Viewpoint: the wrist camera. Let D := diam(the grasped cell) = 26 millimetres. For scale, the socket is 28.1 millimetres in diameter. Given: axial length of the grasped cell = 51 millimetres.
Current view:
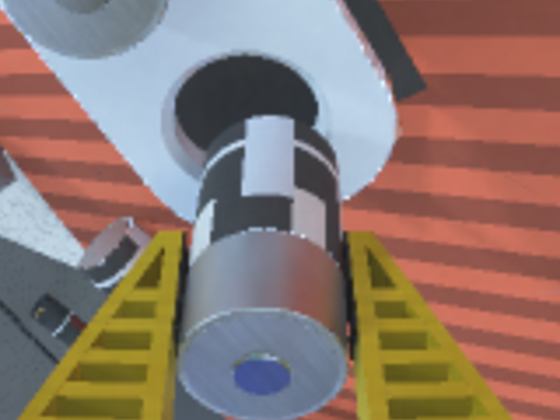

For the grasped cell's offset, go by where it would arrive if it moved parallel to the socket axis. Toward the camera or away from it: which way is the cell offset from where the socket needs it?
Away

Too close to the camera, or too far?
Too far.

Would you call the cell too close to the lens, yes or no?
No

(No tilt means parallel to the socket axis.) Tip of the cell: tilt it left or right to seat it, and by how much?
Left by 2°

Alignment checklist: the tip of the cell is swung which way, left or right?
right

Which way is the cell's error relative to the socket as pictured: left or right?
Right

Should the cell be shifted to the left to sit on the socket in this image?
Yes
